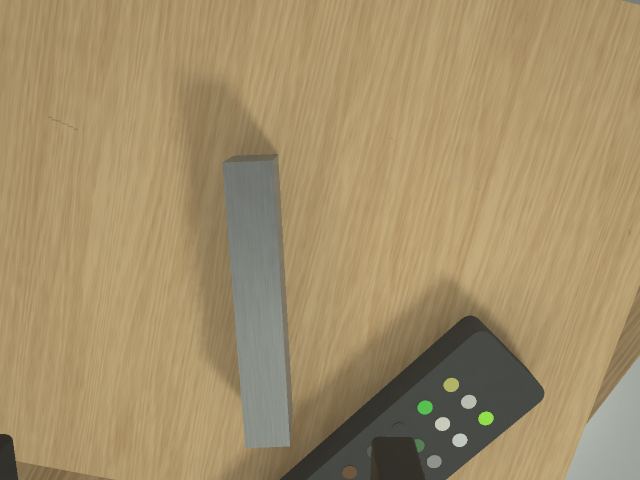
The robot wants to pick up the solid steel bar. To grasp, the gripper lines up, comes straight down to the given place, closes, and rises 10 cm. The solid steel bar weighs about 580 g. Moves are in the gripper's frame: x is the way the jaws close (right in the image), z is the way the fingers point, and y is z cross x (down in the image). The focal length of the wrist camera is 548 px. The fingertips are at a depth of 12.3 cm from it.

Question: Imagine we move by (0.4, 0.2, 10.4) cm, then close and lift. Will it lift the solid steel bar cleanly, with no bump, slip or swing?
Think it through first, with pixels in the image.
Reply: Open fingertips: (161, 306) and (354, 308)
Their height above the table: 3.2 cm
Way in: clear.
Between the pads: nothing. They close 0.2 cm short of it.
Answer: No.
